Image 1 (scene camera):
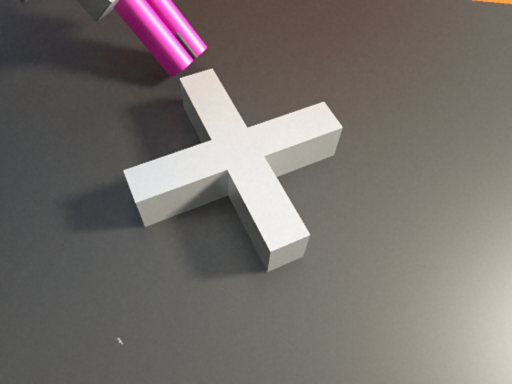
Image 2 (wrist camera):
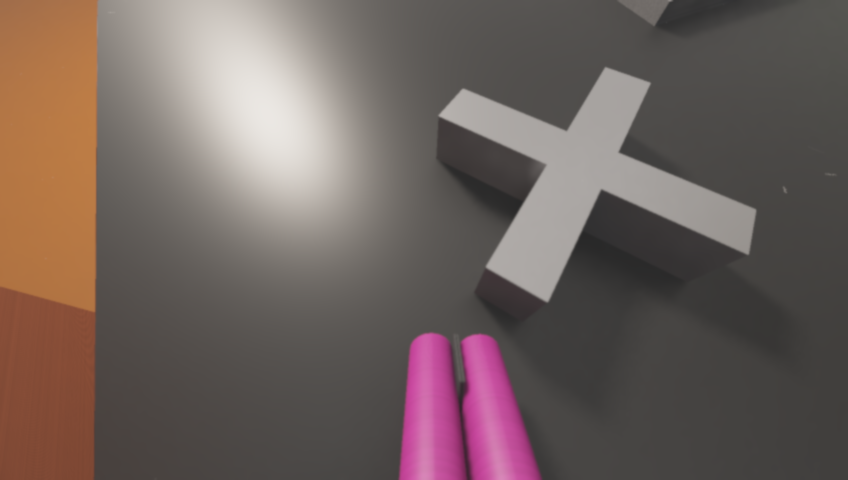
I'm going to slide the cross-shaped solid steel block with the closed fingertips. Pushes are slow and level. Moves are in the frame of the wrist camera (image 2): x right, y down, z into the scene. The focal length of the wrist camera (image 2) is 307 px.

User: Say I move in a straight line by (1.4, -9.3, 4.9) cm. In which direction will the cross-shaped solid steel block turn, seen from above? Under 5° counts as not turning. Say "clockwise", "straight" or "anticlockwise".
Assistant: clockwise
